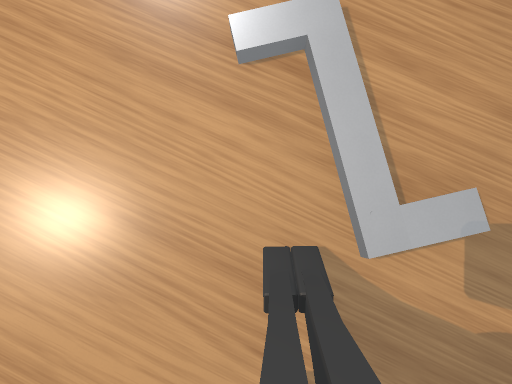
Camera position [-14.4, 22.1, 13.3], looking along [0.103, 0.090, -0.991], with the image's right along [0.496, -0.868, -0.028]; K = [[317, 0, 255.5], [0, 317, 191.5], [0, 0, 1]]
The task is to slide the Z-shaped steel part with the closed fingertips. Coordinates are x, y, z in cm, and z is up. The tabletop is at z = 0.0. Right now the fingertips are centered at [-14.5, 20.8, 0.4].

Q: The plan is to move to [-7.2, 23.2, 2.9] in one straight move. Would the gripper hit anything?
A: No.

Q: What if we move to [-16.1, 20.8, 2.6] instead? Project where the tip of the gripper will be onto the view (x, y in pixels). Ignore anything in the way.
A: [271, 301]
